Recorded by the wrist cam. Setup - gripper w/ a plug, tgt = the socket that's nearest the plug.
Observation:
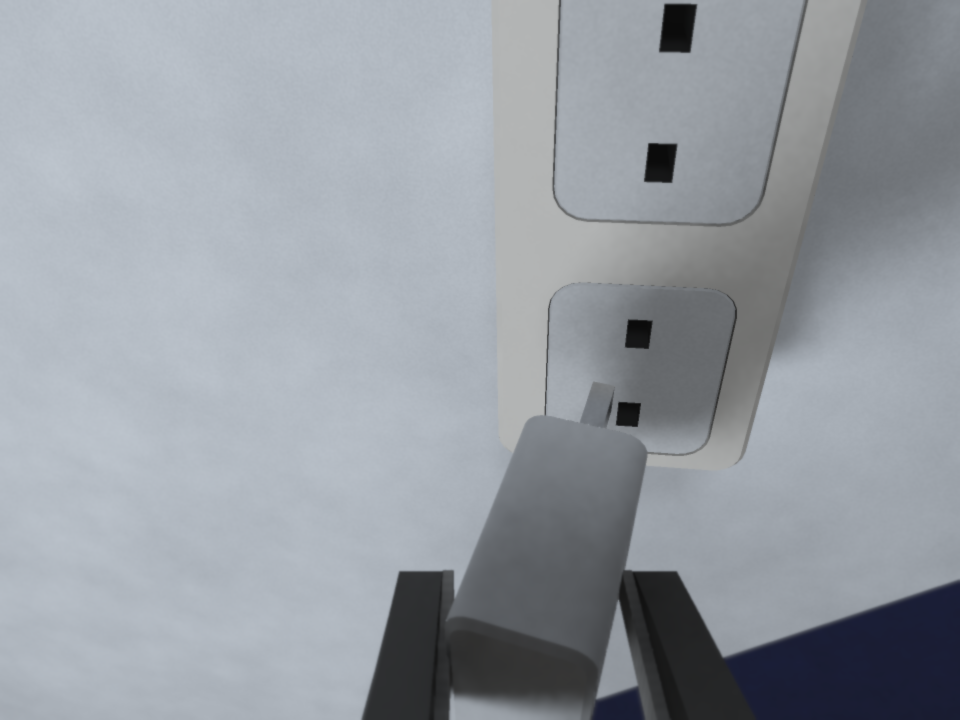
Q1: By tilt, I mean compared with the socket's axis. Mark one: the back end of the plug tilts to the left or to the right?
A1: left

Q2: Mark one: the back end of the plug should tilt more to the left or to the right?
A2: right

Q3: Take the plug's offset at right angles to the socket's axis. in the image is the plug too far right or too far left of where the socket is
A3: too far left
